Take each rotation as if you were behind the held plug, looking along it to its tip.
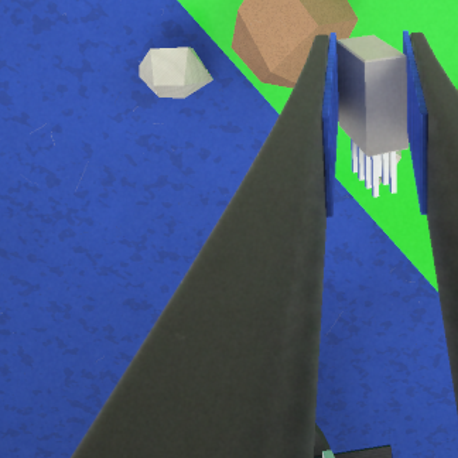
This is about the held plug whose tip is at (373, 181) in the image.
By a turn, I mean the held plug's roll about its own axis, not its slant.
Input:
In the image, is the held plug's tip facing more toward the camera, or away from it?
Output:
away
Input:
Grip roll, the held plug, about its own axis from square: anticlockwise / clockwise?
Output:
anticlockwise
